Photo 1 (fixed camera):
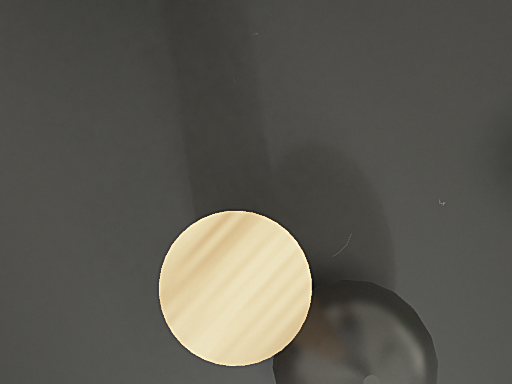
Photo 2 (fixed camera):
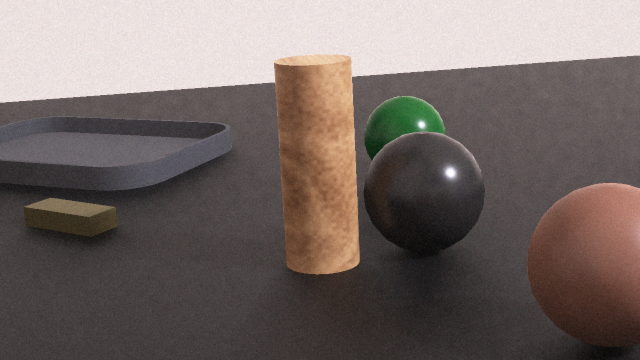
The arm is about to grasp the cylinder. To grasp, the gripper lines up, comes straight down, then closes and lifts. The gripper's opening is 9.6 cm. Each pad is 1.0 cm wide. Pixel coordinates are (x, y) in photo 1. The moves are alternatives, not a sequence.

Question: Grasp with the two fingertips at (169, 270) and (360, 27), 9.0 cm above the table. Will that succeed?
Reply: No.

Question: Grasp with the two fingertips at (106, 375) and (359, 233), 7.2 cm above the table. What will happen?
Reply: It's held firmly, and lifts cleanly.

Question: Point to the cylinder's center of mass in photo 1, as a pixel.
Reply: (241, 273)

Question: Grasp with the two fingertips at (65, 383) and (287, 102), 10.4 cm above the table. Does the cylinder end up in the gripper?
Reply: No

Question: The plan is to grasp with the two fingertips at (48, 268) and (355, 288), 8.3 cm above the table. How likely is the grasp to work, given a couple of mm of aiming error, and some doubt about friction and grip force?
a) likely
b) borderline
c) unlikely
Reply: a

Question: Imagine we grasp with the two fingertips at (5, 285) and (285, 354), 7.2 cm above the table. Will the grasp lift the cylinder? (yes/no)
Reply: no
